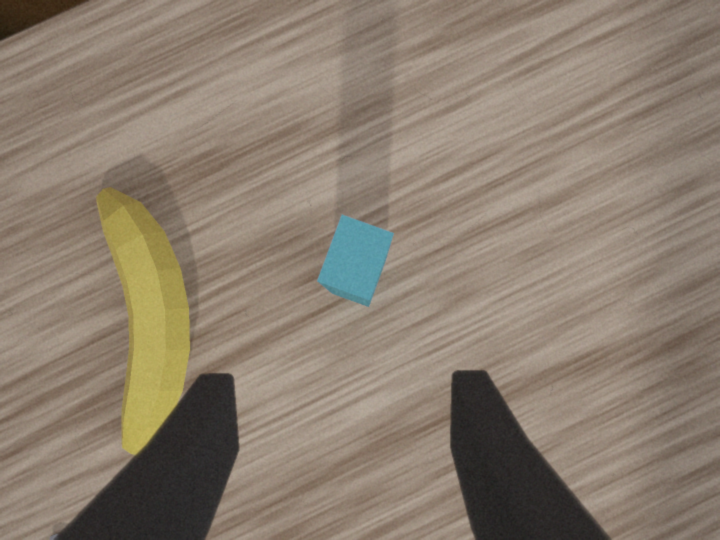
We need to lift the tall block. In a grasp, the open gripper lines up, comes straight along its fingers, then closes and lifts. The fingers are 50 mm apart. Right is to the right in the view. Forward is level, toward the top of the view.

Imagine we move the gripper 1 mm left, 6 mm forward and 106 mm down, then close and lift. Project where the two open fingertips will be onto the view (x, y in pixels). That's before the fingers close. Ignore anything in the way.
[291, 360] and [412, 359]

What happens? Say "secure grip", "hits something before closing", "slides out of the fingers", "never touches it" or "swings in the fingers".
never touches it
